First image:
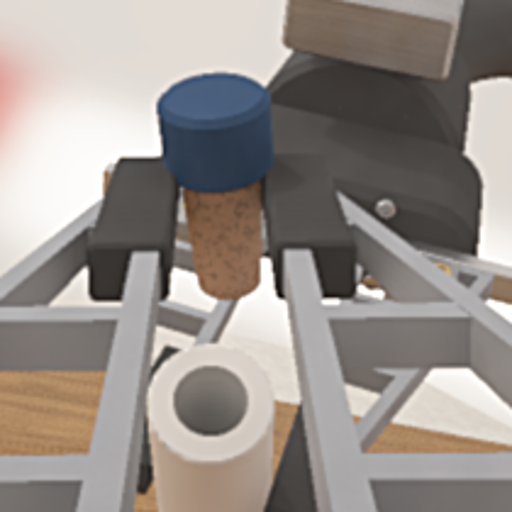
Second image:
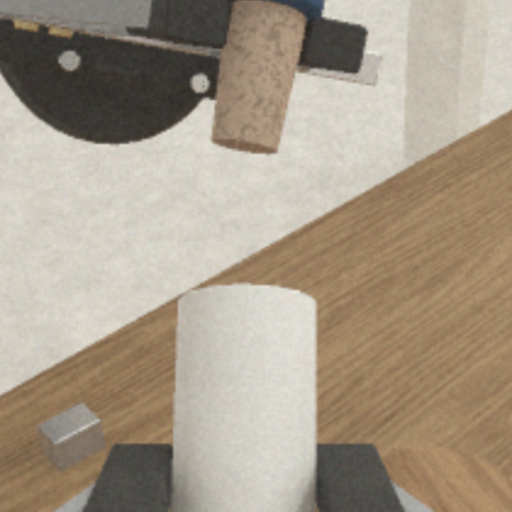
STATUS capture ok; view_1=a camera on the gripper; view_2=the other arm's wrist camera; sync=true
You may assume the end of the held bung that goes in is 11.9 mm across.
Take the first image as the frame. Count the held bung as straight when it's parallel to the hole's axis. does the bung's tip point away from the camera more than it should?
no
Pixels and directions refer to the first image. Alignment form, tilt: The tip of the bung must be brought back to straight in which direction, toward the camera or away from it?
The tip must be brought back 16° away from the camera.
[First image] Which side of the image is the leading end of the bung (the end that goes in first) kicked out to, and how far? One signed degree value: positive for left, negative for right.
-4°
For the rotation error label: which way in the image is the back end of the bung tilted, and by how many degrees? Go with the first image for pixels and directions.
Left, 4°
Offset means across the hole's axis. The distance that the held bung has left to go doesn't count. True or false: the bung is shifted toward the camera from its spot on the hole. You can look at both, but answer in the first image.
False
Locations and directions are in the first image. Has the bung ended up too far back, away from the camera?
Yes
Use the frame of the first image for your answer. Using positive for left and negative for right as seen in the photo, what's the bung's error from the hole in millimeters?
-3.5 mm
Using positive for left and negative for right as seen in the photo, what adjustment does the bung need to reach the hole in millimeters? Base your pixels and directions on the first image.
+3.5 mm
